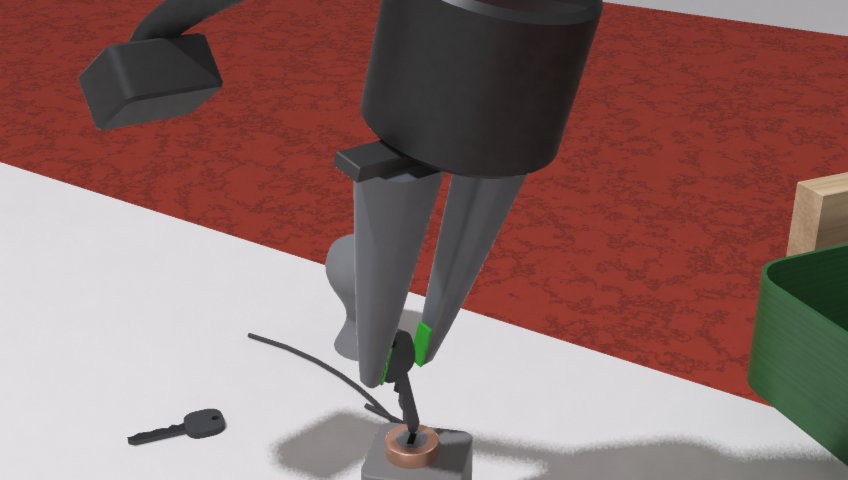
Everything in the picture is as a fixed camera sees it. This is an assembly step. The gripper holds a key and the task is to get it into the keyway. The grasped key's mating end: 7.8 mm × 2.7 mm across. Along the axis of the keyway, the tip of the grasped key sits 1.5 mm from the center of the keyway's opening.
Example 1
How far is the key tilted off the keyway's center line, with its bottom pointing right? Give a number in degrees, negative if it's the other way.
11
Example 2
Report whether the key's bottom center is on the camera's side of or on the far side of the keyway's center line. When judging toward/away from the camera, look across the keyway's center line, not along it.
Far side
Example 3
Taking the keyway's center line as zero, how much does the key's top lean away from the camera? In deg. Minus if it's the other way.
0
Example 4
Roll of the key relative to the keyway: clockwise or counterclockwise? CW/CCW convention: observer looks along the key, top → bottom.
Clockwise
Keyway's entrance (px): [411, 438]
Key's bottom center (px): [412, 431]
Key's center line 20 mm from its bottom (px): [403, 393]
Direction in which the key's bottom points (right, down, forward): [0.20, 0.88, 0.44]
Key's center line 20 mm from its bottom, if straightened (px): [412, 392]
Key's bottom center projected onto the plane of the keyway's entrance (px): [412, 434]
